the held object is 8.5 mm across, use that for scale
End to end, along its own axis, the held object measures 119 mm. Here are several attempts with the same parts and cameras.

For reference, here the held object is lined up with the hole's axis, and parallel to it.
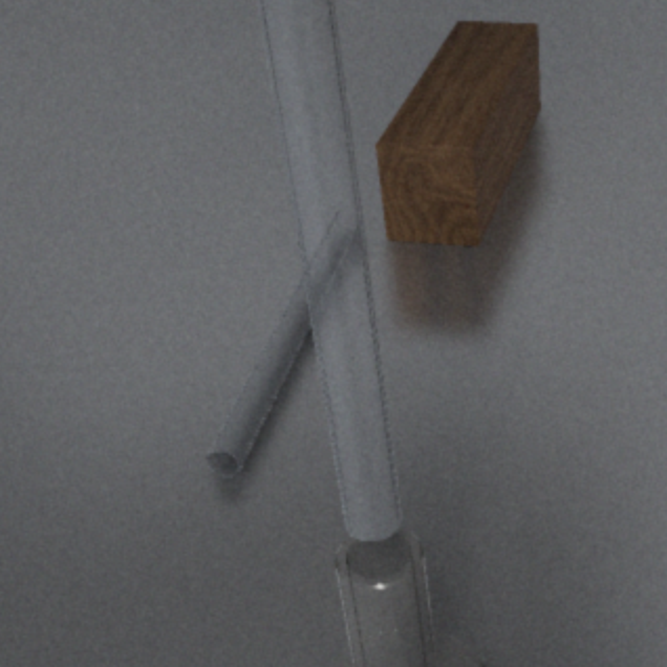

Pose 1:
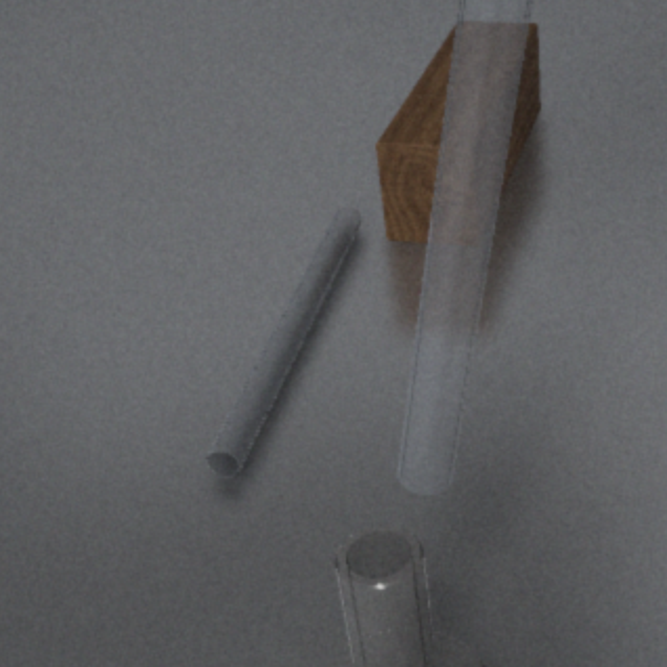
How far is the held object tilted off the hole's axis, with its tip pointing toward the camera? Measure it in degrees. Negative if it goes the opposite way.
-3.3

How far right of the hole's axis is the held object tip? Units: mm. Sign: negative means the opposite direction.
8.5
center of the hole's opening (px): (379,554)
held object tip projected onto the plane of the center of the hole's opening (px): (429,513)
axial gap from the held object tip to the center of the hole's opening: 7.8 mm
